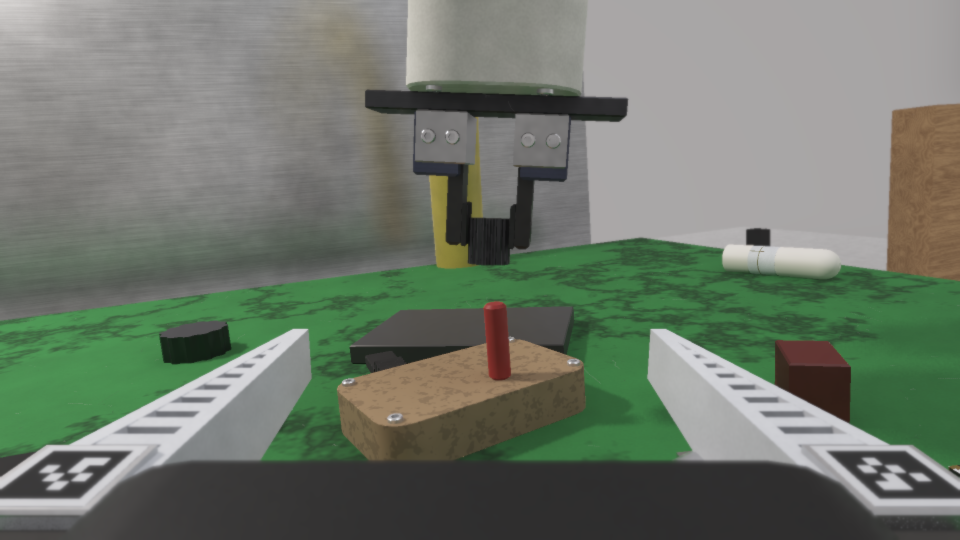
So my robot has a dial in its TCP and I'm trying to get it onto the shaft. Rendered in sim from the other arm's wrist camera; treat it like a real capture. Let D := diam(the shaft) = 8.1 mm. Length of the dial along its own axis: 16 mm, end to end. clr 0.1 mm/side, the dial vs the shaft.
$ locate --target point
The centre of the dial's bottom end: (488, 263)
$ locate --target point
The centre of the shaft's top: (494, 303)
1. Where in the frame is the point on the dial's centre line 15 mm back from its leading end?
(489, 221)
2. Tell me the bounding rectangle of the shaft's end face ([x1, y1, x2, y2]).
[486, 301, 503, 305]
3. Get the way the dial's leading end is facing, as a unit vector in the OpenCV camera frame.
[-0.03, 1.00, 0.09]
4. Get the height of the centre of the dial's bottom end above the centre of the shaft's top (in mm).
14.0 mm
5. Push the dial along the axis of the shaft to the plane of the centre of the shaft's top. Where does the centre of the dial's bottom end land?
(491, 302)
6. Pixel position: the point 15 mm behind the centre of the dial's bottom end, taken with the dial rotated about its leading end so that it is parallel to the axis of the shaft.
(485, 221)
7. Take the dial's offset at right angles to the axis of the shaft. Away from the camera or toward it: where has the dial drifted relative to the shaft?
Away from it
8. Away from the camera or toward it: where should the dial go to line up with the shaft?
Toward it
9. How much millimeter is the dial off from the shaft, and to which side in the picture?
1.1 mm to the left
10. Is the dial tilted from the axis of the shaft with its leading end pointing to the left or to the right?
Left
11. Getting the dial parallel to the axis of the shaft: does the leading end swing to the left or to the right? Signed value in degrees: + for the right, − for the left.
6
